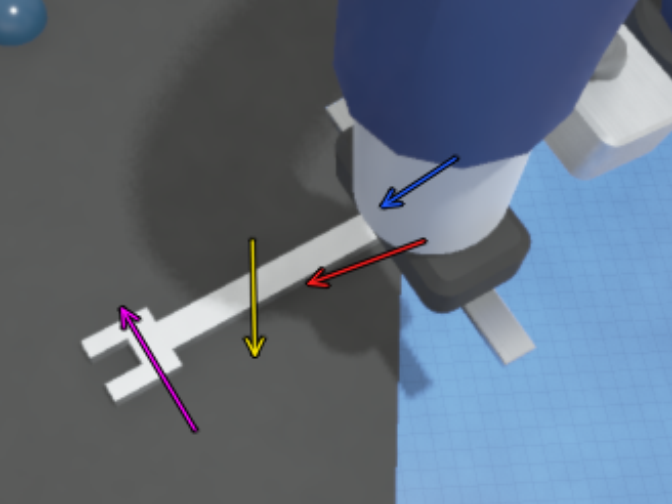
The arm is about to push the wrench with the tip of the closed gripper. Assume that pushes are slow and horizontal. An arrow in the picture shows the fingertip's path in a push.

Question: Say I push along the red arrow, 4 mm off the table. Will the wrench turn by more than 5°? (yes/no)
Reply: no
